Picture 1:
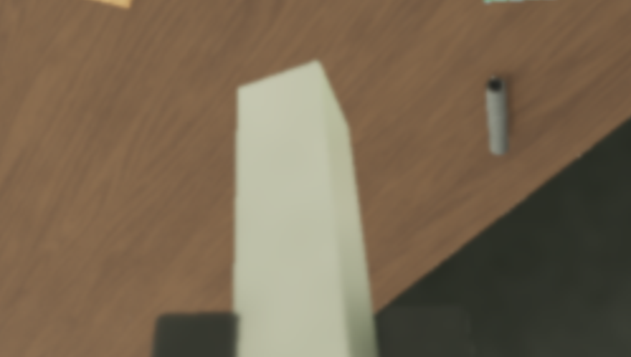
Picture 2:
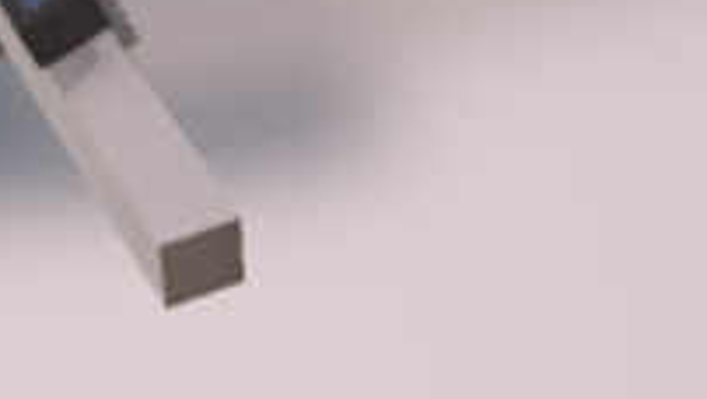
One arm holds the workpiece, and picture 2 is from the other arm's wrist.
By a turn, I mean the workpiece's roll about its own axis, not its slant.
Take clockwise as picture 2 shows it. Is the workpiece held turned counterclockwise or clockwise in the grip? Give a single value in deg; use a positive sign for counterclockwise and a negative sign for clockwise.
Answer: -20
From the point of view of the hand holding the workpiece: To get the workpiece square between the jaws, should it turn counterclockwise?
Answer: no
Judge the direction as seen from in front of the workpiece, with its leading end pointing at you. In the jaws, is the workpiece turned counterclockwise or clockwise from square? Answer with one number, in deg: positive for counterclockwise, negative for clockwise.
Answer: -20
